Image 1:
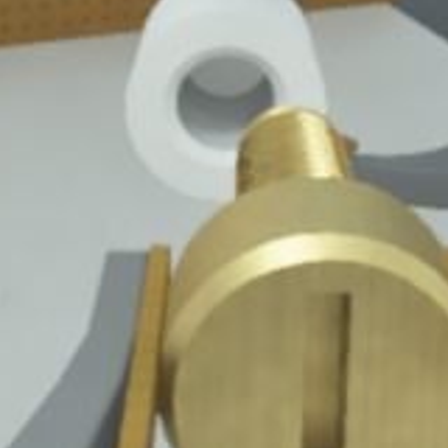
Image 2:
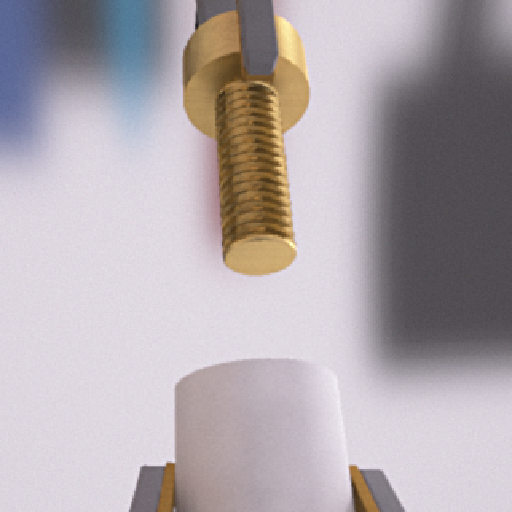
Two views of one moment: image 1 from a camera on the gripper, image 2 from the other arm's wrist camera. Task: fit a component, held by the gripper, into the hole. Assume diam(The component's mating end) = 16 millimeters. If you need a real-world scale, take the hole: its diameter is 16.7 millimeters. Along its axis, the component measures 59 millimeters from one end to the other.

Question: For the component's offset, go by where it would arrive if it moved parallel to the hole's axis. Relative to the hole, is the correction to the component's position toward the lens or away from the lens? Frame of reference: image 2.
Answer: Away from the lens
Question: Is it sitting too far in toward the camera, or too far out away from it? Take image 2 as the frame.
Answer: Too far in toward the camera
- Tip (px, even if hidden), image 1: (290, 156)
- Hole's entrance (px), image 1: (226, 107)
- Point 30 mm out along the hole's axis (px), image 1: (225, 178)
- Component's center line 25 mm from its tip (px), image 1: (301, 234)
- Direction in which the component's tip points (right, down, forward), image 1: [-0.04, -0.18, 0.98]
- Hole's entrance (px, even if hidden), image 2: (255, 388)
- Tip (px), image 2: (259, 259)
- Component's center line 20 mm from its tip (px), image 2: (253, 181)
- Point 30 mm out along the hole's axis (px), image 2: (246, 261)
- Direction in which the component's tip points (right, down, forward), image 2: [0.05, 0.89, -0.45]
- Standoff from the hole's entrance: 25 mm
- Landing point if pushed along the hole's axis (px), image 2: (269, 372)
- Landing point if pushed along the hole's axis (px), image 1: (282, 100)
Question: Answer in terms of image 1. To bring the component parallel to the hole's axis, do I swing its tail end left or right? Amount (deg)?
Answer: 0°
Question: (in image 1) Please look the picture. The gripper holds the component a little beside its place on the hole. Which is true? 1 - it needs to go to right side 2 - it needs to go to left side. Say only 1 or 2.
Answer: 2
